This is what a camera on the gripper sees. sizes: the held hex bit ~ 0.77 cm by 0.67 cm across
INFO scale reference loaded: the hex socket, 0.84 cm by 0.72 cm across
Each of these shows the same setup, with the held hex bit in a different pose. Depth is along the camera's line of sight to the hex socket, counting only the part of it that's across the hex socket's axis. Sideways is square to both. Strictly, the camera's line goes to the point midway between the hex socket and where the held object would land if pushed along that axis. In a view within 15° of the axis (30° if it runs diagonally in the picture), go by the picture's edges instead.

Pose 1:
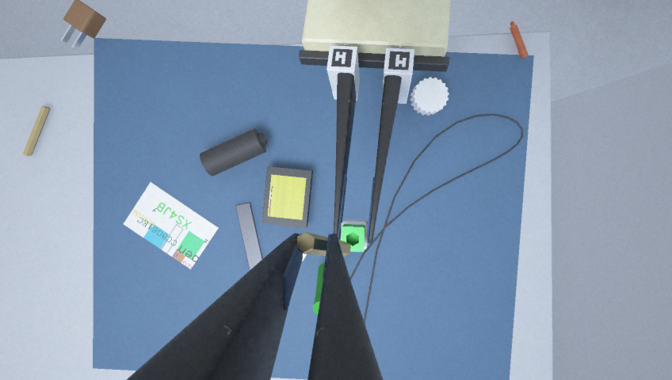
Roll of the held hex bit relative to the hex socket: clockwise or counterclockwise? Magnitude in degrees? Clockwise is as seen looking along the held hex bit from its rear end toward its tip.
clockwise, 2°
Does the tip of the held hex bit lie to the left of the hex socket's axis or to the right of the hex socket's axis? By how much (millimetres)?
left, 2.2 mm
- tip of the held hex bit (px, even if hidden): (344, 249)
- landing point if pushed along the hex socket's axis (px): (348, 238)
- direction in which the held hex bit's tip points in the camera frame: [0.28, 0.20, 0.94]
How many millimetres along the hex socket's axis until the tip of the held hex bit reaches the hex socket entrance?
Can't tell exactly when looking along the axis: about 12 to 34 mm. A look from the side would settle it.

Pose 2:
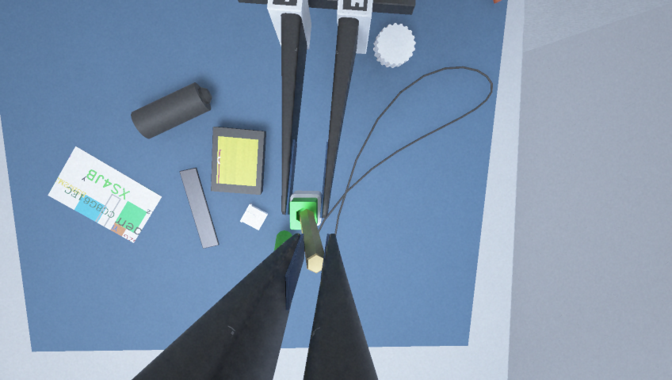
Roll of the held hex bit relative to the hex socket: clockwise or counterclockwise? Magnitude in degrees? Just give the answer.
0°
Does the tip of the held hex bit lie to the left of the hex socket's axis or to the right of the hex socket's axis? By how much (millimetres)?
right, 1.6 mm
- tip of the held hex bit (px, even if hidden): (306, 215)
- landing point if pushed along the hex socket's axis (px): (306, 215)
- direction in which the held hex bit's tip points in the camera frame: [-0.14, -0.24, 0.96]
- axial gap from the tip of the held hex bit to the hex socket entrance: 0.7 mm

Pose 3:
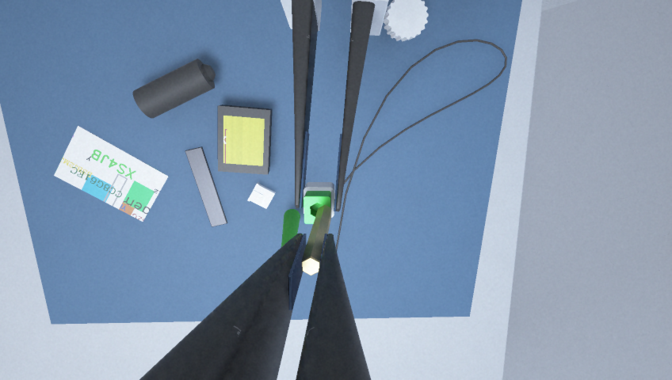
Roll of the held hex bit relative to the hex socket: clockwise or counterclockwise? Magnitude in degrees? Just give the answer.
0°
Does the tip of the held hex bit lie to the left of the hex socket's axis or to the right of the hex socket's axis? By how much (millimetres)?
right, 3.9 mm
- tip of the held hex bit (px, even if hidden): (325, 211)
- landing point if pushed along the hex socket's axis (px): (325, 211)
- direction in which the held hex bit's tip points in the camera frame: [0.06, -0.29, 0.95]
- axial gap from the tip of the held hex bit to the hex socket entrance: 0.6 mm

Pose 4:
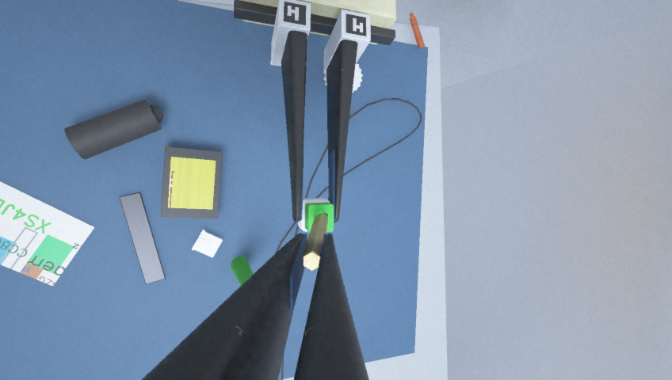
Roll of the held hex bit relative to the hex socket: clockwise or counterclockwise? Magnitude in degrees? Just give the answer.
counterclockwise, 1°
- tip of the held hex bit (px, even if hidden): (321, 219)
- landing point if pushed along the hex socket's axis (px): (318, 218)
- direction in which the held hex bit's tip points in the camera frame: [0.02, -0.18, 0.98]
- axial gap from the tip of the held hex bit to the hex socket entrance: 5.5 mm

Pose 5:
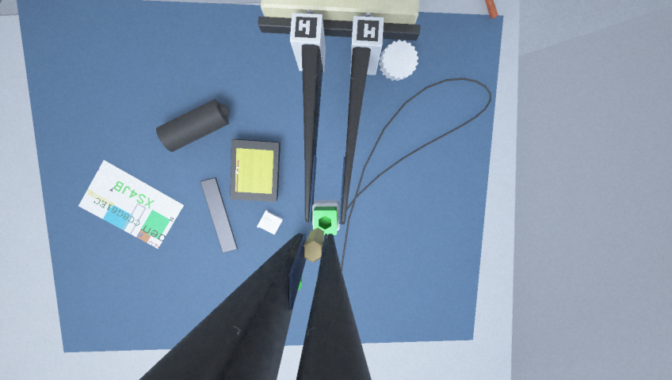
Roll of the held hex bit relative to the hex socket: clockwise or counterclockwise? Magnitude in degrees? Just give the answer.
clockwise, 1°
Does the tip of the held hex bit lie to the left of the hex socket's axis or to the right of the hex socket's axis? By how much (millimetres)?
left, 2.5 mm
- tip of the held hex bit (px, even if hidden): (317, 234)
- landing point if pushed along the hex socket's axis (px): (320, 222)
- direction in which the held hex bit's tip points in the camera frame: [-0.02, 0.02, 1.00]
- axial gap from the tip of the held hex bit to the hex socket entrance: 22.8 mm

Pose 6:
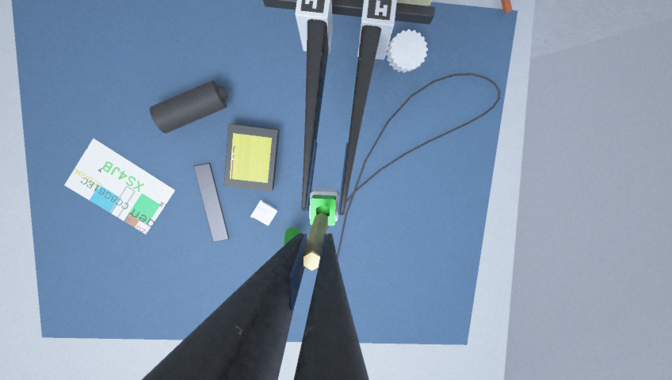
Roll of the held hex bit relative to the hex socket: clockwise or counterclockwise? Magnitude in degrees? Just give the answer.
counterclockwise, 2°
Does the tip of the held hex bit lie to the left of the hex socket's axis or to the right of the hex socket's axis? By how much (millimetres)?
left, 0.1 mm
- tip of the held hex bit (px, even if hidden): (321, 219)
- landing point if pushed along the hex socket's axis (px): (322, 215)
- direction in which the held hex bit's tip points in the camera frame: [0.02, -0.18, 0.98]
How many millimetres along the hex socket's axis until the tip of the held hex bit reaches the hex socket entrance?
Can't tell exactly when looking along the axis: about 0 to 14 mm. A look from the side would settle it.
